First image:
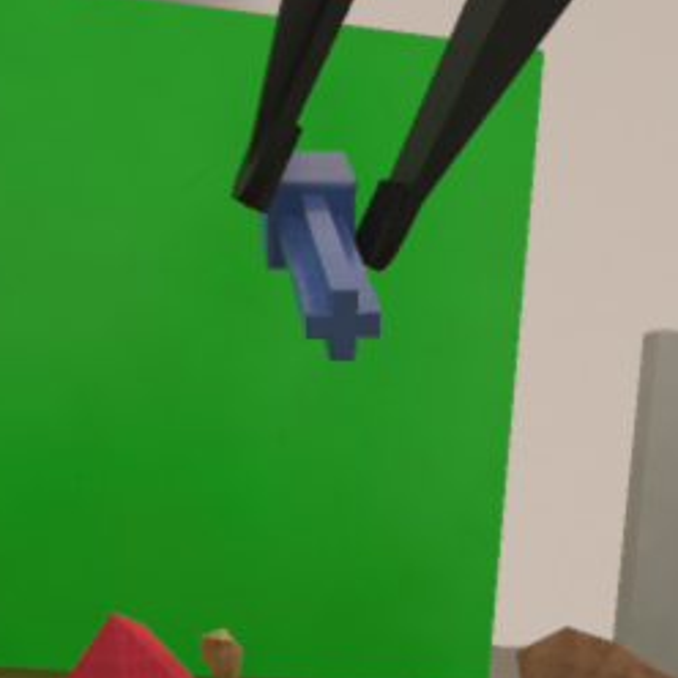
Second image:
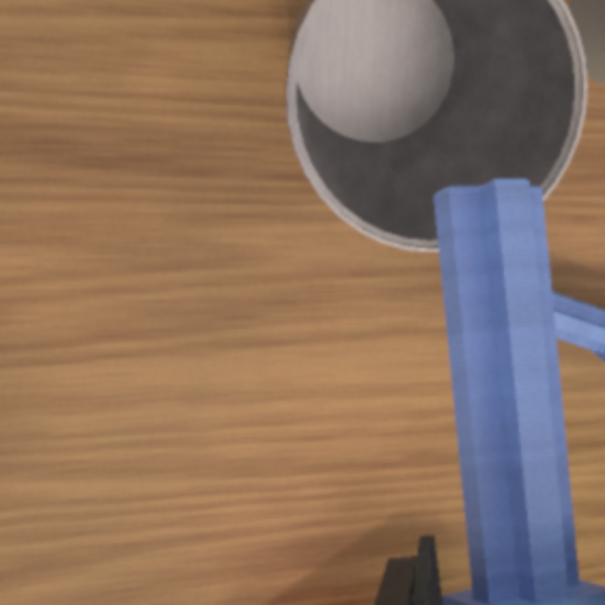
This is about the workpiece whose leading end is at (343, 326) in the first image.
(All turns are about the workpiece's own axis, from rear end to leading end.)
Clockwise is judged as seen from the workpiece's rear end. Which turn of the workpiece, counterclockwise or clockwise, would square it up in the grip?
counterclockwise

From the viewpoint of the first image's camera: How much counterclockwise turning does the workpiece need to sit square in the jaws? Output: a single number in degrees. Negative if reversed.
-27.6

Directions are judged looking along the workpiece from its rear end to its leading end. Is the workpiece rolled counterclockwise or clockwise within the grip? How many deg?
clockwise, 27.6°

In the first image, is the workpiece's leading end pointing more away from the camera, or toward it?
toward
